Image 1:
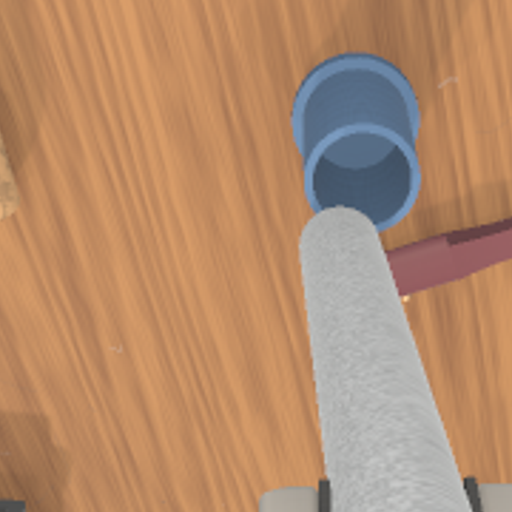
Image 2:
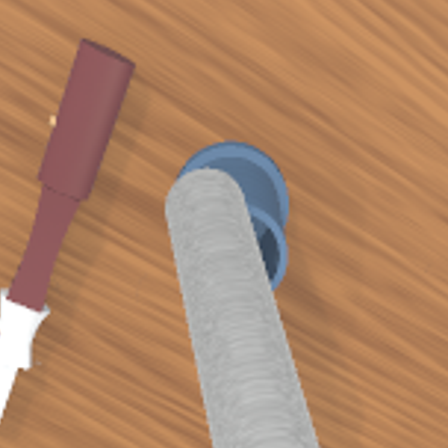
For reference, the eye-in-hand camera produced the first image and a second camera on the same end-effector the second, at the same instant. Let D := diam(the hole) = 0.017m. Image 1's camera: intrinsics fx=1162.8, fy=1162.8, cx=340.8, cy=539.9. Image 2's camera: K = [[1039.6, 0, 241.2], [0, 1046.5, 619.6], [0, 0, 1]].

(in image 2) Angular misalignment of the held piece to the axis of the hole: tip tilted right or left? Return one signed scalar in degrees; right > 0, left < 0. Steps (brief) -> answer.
Tip at (204, 207)
50 mm back along its center line: (248, 380)
If it were straight, that would be at (207, 335)
The difference has a component of 38.9 px right
At about 6.9 px/mm, that's 38.9 / 6.9 = 5.6 mm
Its rear end leans asin(5.6 / 50) = 6° that way, so its tip points left
Answer: -6
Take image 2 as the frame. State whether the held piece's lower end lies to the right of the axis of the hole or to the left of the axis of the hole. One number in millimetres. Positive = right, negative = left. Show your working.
Tip at (204, 207), hole at (234, 257)
Gap along the axis ≈ 2.8 mm
Pushed straight in, it lands at (204, 201)
Its miss has a component of 26.8 px left
Scale that way ≈ 5.45 px/mm
Offset = 26.8 / 5.45 = 4.9 mm
Answer: -4.9
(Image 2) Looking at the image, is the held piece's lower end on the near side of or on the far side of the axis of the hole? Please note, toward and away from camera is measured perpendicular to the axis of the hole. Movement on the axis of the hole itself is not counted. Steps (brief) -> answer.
Image 2: tip at (204, 207), hole at (234, 257)
Image 1: tip at (339, 247), hole at (362, 181)
Let g be the gap along the axis, d the offset away from image 2's camera, and s the offset to the right in image 2
s ≈ -4.9 mm
In image 2 it looks -8.8 mm out along the axis: 0.38 g + 0.93 d + 0.03 s = -8.8
In image 1 it looks 10.5 mm out along the axis: 0.41 g - 0.56 d - 0.72 s = 10.5
Solving: g = 2.8 mm, d = -10.4 mm
Answer: near side
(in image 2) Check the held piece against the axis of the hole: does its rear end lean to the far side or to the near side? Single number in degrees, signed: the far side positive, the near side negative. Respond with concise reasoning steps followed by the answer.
If it were straight, the held piece would be seen about 20° from end-on
It's seen about 29° from end-on
Its rear end leans 29 - 20 = 9° to the far side, so its tip points to the near side
Answer: 9
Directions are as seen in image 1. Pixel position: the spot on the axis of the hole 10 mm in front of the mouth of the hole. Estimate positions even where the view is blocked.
(365, 206)
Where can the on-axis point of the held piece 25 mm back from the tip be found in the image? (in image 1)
(349, 292)
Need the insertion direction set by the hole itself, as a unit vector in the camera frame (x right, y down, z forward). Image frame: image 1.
[-0.03, -0.66, 0.75]
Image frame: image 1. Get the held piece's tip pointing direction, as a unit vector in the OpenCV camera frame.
[-0.07, -0.50, 0.86]
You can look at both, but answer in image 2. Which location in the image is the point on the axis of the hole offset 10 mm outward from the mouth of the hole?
(235, 279)
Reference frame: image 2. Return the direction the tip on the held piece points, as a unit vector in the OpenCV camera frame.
[-0.15, -0.76, 0.63]
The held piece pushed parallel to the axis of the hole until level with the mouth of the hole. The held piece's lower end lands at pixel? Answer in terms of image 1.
(339, 239)
